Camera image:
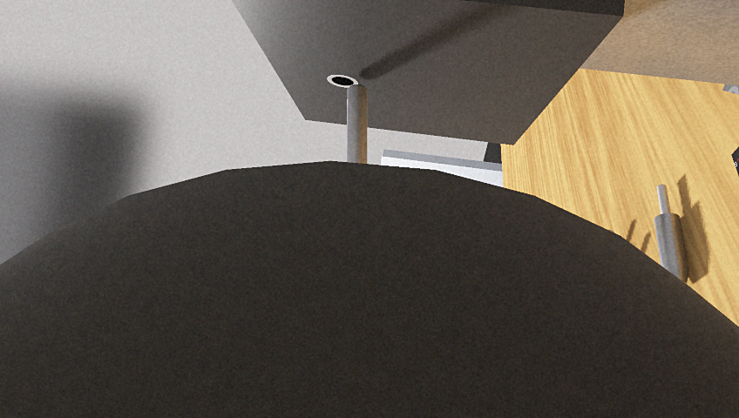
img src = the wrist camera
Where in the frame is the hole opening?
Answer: (342, 81)
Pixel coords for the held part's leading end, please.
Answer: (357, 86)
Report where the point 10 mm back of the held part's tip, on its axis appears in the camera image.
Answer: (357, 135)
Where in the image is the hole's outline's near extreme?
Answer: (343, 76)
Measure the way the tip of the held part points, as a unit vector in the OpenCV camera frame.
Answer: [0.00, -0.99, 0.13]
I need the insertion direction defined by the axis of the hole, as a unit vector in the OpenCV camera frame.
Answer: [0.14, -0.98, 0.13]
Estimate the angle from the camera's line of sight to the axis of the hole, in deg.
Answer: 69.0°
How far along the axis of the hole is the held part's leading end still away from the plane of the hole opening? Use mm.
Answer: 1.2 mm
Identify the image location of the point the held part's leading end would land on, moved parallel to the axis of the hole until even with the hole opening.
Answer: (358, 81)
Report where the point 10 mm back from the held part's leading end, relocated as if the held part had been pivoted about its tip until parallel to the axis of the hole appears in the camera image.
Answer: (349, 135)
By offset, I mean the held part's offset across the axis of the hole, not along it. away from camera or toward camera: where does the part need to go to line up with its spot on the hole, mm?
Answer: away from camera, 1.4 mm
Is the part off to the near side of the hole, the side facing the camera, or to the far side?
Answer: near
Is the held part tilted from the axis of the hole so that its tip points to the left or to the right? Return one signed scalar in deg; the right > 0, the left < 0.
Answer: -8.2
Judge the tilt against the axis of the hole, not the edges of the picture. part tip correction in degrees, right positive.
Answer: 8.2
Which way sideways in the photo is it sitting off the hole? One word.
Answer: right
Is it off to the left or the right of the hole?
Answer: right
